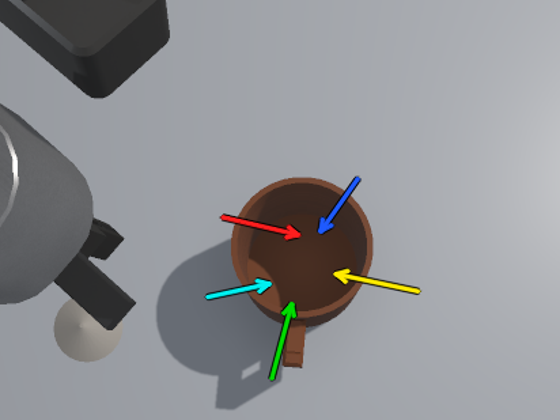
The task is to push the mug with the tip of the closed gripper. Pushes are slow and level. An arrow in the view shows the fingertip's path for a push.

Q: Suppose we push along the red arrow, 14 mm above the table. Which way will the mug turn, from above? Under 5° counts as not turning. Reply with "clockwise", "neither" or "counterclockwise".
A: clockwise
